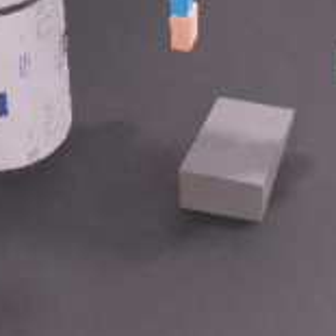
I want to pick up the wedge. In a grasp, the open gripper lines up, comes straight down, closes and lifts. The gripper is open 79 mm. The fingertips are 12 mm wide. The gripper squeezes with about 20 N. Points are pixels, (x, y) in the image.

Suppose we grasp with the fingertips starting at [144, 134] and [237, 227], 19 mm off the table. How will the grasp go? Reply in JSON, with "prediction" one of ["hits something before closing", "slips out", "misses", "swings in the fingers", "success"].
{"prediction": "slips out"}
